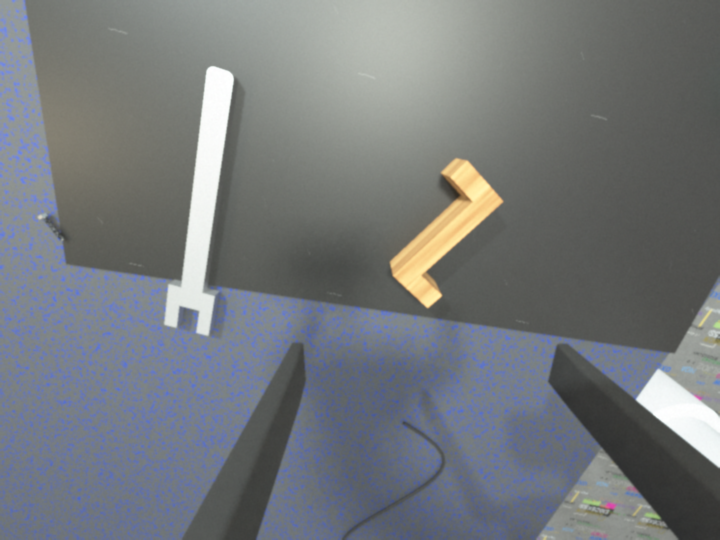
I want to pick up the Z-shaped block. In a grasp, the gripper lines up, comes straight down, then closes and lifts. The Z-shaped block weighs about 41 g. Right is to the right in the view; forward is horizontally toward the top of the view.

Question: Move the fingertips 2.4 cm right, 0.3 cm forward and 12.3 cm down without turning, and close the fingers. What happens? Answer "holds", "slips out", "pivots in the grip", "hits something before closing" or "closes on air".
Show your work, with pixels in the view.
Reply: Open fingertips: (362, 260) and (499, 260)
Their height above the table: 3.5 cm
Way in: clear.
Between the pads: nothing. They close 0.3 cm short of it.
Answer: closes on air

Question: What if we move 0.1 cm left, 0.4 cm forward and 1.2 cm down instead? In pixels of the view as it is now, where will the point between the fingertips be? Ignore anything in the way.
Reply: (421, 340)

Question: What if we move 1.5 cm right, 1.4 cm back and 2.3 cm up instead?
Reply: (477, 433)

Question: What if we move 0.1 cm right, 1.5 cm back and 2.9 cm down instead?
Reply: (418, 353)

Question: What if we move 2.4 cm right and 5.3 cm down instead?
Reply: (454, 306)

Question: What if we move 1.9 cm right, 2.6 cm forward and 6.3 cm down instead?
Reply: (444, 256)

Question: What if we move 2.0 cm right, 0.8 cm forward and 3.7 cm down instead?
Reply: (455, 306)

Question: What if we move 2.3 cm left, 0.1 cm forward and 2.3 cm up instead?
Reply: (374, 400)
